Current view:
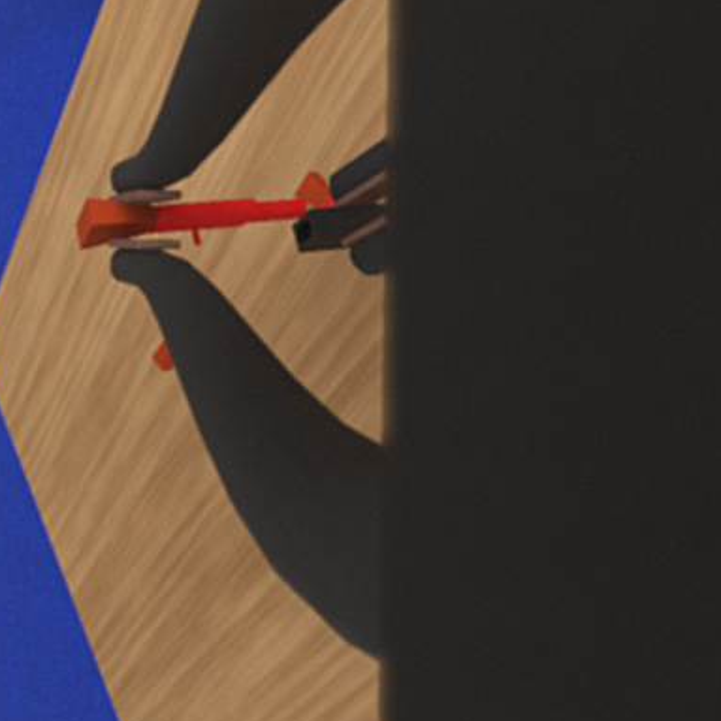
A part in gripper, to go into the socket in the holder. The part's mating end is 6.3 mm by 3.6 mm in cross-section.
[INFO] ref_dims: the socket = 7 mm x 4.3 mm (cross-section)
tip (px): [300, 208]
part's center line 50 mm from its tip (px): [90, 224]
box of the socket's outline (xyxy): [297, 220, 311, 242]
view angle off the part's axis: 58°
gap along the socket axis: 1.6 mm
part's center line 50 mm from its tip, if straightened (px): [87, 226]
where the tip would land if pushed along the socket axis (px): [306, 208]
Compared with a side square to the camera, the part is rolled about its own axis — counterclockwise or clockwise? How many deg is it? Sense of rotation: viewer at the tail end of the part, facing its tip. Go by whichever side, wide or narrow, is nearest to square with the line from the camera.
Can't tell exactly from this view: probably between 17° counterclockwise and 49° counterclockwise. I'd look again from closer, or from another side.
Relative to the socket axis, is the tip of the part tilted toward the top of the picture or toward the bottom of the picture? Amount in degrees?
0°
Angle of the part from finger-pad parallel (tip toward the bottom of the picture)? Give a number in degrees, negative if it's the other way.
-5
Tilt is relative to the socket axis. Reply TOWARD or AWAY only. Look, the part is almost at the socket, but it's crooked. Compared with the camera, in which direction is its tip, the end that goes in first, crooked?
AWAY
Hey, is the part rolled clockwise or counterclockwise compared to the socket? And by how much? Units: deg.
Hard to tell from this view: probably between 6° clockwise and 27° counterclockwise. A closer look or another angle would help.
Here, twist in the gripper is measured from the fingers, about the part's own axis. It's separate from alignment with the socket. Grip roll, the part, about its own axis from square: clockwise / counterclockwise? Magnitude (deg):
Unclear from this view: probably between 15° counterclockwise and 48° counterclockwise. A closer look or another angle would help.
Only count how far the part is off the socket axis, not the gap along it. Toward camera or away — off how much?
2.0 mm toward the camera.
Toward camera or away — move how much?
2.0 mm away from the camera.
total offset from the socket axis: 5.7 mm
